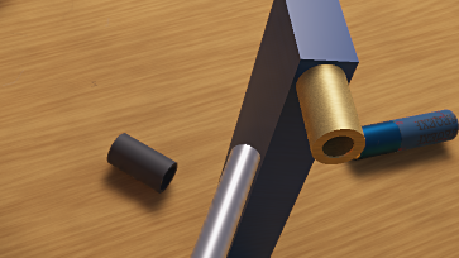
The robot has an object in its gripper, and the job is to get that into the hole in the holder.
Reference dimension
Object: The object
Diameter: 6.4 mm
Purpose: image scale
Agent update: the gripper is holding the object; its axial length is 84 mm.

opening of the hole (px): (338, 147)
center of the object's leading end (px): (246, 153)
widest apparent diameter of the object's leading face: 24 px
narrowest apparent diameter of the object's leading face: 17 px
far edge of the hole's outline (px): (339, 156)
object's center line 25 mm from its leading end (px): (213, 242)
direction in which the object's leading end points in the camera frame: [0.35, -0.73, 0.59]
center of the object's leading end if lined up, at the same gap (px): (353, 203)
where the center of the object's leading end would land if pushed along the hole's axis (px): (236, 96)
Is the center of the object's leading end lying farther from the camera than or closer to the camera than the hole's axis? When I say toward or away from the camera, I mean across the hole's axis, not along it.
closer
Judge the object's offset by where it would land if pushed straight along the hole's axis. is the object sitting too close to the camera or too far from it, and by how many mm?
too close to the camera, 26.0 mm
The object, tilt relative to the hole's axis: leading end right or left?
right
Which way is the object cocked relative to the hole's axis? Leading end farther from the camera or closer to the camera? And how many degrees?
farther, 9.1 degrees
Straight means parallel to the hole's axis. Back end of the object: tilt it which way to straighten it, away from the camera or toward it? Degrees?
Away from the camera, 9.1°
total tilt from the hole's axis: 21.8 degrees
